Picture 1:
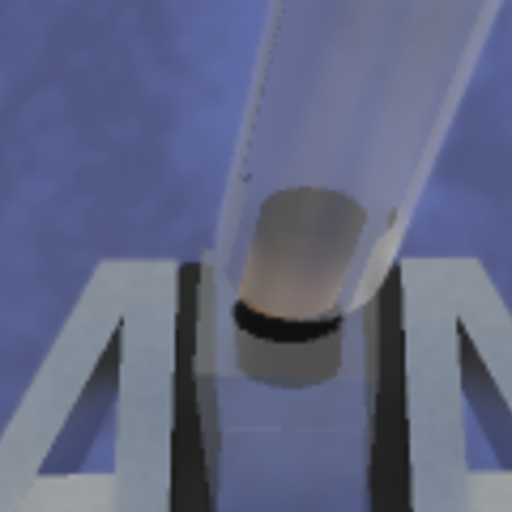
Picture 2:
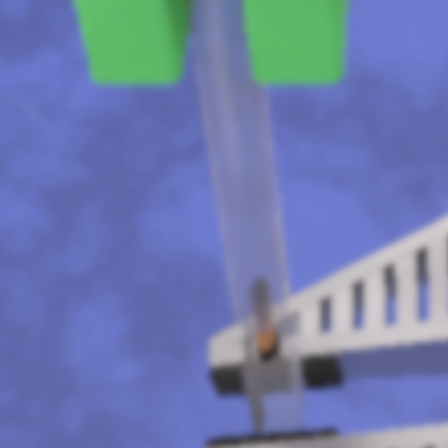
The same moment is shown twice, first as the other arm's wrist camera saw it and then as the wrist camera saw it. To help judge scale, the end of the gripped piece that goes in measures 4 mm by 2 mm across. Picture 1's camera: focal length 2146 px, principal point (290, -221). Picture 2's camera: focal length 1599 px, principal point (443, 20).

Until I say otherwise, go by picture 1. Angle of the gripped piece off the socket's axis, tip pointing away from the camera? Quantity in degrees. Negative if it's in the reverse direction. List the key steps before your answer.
If it were straight, the gripped piece would be seen about 21° from end-on
It's seen about 22° from end-on
Its back end leans 22 - 21 = 1° away from the camera, so its tip points towards the camera
Answer: -1

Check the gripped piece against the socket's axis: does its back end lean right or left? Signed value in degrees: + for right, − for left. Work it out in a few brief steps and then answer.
Tip at (286, 296)
20 mm back along its center line: (357, 79)
If it were straight, that would be at (282, 80)
The difference has a component of 75.0 px right
At about 29.84 px/mm, that's 75.0 / 29.84 = 2.5 mm
Its back end leans asin(2.5 / 20) = 7° that way, so its tip points left
Answer: 7
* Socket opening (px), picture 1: (287, 313)
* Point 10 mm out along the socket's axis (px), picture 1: (286, 219)
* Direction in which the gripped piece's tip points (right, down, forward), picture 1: [-0.12, 0.56, 0.82]
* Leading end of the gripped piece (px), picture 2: (266, 337)
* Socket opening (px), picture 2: (268, 343)
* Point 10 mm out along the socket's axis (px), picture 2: (261, 301)
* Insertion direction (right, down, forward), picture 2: [-0.01, 0.62, 0.78]
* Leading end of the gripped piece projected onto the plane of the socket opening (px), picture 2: (267, 343)
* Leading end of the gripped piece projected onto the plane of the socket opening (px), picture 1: (287, 309)

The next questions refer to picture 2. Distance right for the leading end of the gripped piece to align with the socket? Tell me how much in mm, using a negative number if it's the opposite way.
0.1
